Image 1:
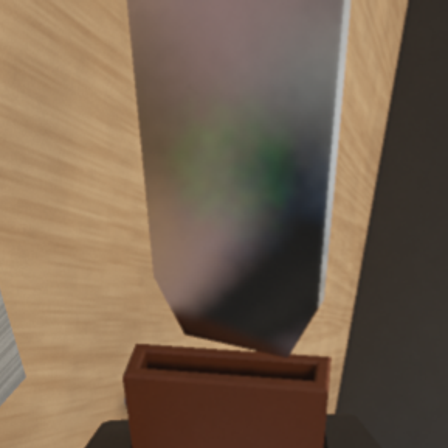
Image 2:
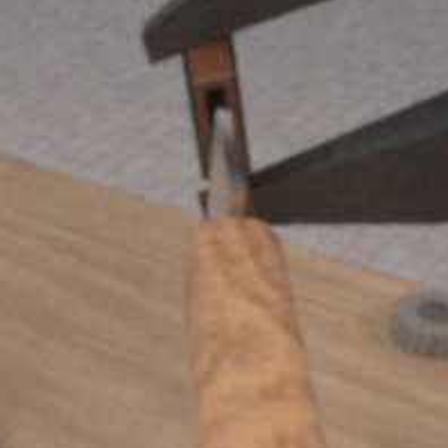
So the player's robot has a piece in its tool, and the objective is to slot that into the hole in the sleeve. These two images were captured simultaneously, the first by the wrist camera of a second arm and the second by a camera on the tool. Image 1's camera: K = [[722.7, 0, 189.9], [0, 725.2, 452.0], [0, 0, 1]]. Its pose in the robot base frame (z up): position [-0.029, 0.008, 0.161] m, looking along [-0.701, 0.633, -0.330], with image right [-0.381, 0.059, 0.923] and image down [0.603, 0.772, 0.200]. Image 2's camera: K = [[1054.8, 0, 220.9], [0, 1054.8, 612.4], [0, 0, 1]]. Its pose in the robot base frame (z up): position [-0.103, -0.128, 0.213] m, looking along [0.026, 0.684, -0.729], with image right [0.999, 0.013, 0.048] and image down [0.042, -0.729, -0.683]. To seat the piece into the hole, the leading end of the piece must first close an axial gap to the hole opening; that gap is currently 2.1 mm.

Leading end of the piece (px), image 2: (215, 155)
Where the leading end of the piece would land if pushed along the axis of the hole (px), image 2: (214, 150)
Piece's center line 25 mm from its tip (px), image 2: (224, 218)
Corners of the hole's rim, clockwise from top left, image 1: (145, 350), (316, 362), (314, 380), (139, 367)

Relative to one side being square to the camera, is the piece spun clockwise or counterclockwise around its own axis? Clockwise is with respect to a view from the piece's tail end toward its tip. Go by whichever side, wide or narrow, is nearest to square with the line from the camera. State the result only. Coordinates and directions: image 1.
Clockwise

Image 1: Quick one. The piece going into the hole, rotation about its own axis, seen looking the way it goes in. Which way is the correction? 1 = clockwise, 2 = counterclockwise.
2

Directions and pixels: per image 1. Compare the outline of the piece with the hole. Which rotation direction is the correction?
Counterclockwise
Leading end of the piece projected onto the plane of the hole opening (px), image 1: (236, 357)
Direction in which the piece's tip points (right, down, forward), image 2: [-0.06, -0.70, 0.71]
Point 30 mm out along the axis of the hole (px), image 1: (222, 116)
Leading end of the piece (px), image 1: (236, 344)
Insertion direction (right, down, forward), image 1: [0.05, 0.72, 0.69]

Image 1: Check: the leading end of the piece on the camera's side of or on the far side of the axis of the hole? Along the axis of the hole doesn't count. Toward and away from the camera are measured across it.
Far side
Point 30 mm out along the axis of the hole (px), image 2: (236, 230)
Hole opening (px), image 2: (224, 154)
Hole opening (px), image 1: (227, 364)

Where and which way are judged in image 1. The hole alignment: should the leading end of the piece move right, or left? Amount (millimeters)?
1.2 mm left
